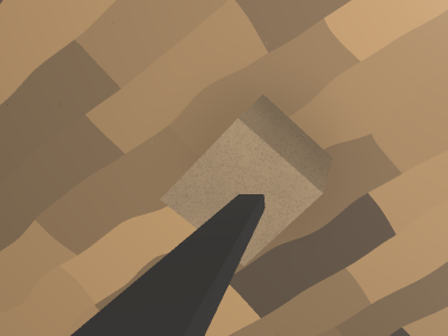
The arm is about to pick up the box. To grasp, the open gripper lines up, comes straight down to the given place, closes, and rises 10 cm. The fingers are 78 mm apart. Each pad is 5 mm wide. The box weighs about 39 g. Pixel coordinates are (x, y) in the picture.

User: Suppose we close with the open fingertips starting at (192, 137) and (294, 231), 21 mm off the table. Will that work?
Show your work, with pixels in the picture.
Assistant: Way in: clear.
The fingers overlap it by 26 mm from their tips.
Width at the pads: 54 mm
Once gripped, the pads press on it head-on.
Weight: about 39 g
Center of mass: (253, 176), 9 mm horizontally from the middle of where it's gripped
The pads can hold that.
Answer: Yes
